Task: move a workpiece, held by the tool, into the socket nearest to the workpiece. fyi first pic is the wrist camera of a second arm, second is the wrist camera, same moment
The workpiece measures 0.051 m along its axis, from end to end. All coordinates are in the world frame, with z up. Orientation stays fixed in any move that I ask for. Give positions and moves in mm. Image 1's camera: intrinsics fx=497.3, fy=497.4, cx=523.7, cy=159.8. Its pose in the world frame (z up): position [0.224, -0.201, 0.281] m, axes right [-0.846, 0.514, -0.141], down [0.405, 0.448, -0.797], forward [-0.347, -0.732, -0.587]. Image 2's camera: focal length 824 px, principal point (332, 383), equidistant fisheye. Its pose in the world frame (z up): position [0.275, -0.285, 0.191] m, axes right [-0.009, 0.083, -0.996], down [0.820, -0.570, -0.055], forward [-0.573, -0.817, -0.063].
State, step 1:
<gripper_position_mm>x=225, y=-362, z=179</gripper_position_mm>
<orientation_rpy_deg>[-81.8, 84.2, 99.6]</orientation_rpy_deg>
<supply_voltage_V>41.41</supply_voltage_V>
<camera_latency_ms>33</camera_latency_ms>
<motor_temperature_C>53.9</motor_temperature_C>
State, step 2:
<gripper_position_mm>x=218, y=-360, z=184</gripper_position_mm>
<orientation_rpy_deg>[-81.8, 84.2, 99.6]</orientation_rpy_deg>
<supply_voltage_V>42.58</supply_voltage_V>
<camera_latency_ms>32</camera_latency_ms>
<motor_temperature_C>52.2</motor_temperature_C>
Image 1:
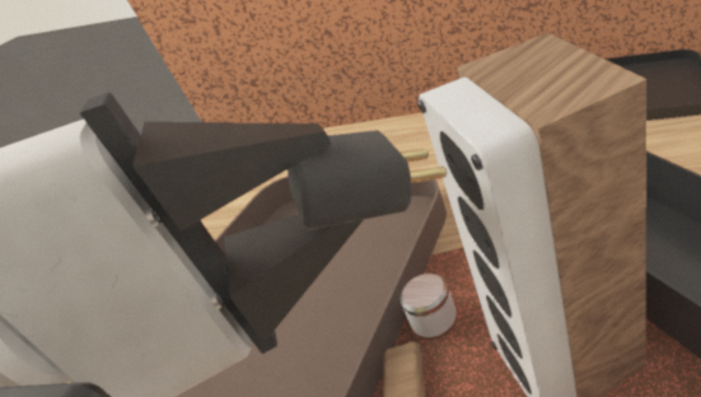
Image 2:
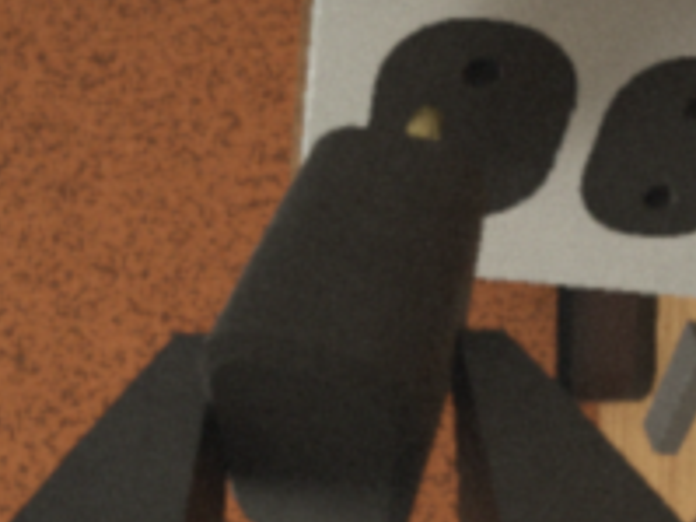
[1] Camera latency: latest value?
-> 32 ms
